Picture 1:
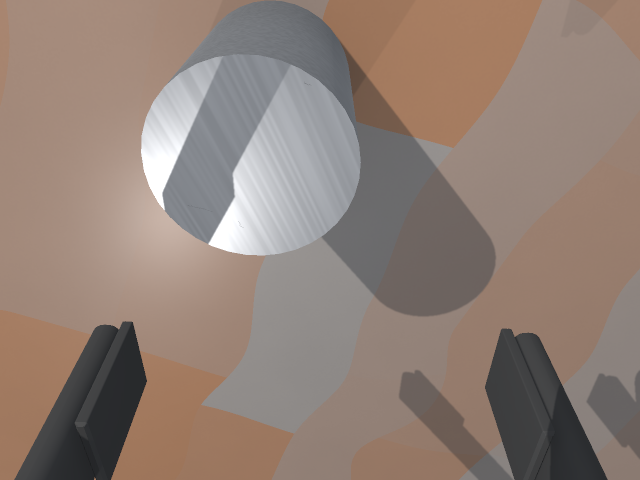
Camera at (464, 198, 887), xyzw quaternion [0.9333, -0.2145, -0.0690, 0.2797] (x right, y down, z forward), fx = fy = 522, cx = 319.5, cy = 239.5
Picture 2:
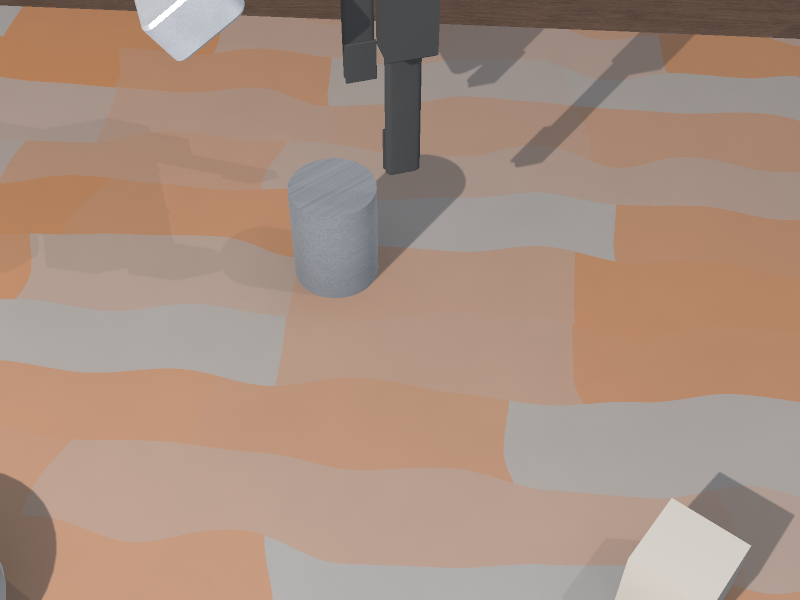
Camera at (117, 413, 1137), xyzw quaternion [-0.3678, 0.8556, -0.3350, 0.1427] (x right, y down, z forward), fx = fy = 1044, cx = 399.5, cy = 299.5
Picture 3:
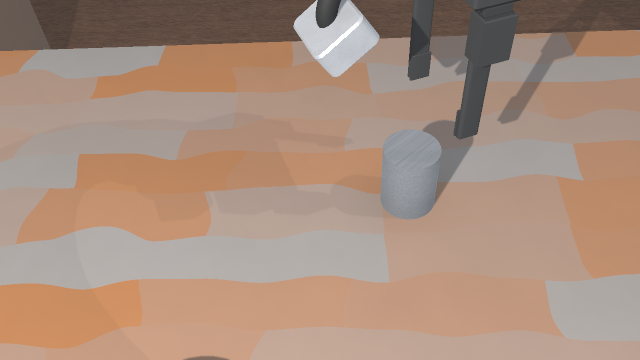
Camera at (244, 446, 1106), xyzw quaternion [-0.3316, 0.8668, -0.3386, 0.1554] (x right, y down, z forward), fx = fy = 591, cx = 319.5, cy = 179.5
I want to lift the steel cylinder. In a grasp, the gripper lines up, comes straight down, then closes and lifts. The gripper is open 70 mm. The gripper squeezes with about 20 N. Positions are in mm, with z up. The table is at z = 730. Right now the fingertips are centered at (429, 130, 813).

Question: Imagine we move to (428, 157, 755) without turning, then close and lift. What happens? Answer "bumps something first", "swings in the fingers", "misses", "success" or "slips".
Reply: success

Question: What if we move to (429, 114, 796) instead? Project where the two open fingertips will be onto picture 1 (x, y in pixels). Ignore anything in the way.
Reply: (200, 342) and (491, 348)

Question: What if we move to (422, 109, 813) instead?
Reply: (173, 420) and (489, 426)

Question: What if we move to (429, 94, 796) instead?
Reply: (242, 392) and (512, 397)

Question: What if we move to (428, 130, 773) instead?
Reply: (184, 240) and (449, 246)
